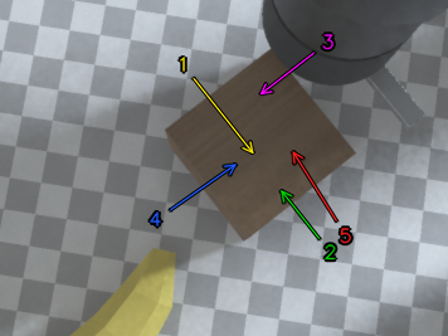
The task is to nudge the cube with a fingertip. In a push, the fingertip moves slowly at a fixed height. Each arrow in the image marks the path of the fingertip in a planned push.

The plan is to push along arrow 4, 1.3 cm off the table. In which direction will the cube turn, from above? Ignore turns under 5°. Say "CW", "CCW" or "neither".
neither
